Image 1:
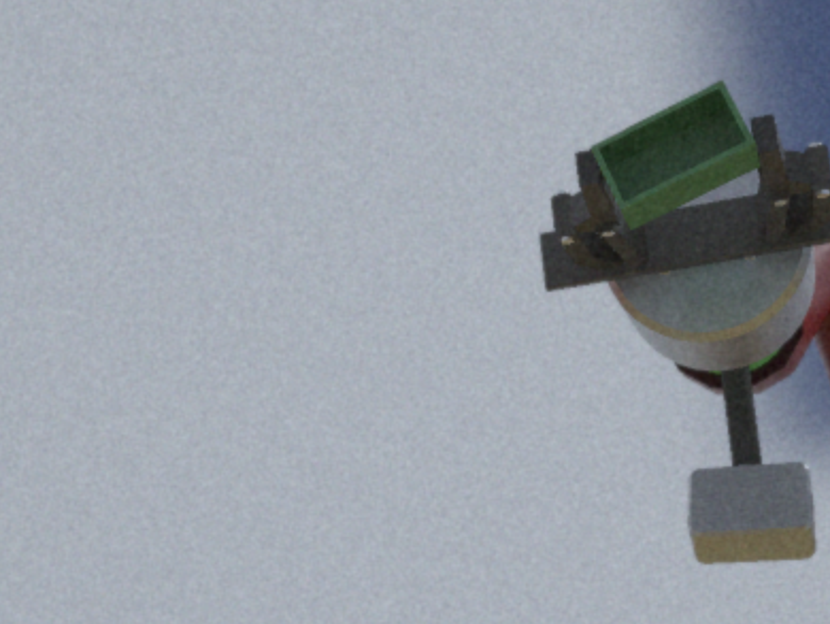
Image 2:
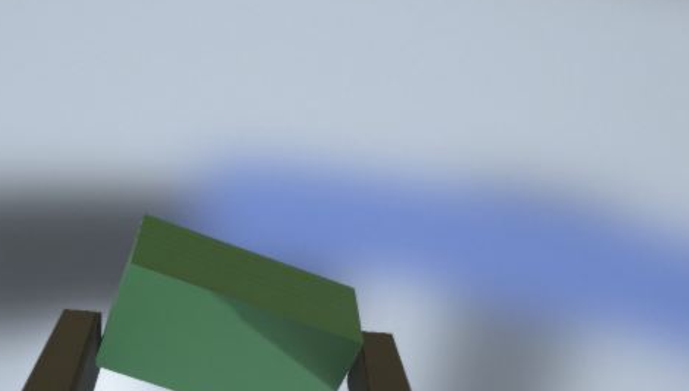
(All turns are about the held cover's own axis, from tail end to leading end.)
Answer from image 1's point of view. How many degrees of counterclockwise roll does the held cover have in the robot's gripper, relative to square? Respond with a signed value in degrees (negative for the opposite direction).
17.0
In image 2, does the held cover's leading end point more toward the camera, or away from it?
away
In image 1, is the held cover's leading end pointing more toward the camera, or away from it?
toward
